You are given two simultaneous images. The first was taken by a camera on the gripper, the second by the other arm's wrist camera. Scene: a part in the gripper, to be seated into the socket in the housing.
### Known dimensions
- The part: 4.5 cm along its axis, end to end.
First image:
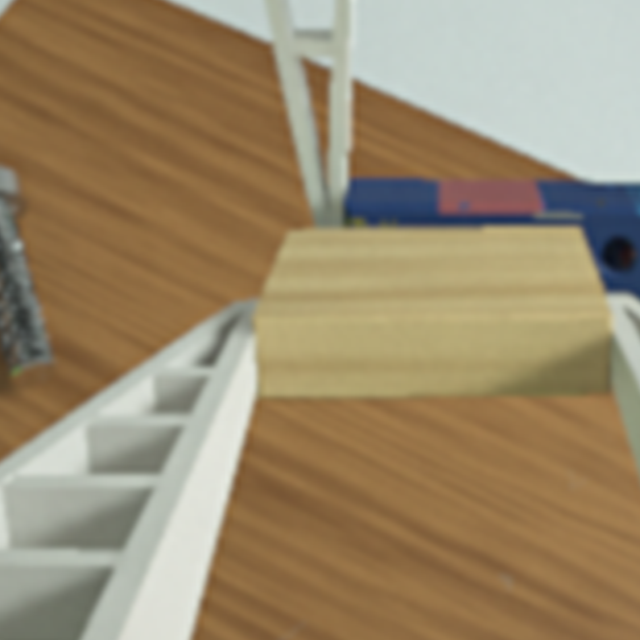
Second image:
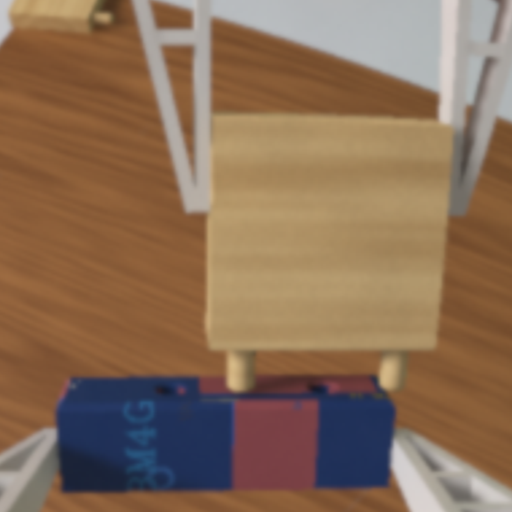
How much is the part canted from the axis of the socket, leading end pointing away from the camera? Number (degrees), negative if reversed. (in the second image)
0
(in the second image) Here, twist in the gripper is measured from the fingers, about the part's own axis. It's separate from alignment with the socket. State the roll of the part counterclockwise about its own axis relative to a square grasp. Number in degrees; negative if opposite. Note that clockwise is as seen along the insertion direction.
0
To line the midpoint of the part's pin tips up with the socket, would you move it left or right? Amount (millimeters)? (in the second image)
left, 12 mm
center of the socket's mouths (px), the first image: (522, 255)
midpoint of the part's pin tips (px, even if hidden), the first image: (434, 245)
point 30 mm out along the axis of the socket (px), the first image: (539, 324)
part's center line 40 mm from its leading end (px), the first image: (433, 341)
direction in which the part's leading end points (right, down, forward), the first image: [0.00, -0.28, 0.96]
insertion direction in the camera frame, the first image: [-0.01, -0.29, 0.96]
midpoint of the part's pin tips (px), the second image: (317, 388)
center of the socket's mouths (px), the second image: (247, 387)
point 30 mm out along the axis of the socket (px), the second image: (249, 212)
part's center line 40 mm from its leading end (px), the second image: (329, 150)
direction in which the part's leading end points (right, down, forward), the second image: [-0.02, 0.91, 0.42]
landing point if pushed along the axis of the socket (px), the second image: (317, 390)
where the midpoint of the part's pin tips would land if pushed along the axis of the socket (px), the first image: (434, 244)
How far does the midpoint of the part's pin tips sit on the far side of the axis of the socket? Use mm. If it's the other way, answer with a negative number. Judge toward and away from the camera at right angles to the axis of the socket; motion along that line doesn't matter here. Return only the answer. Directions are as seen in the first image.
-3
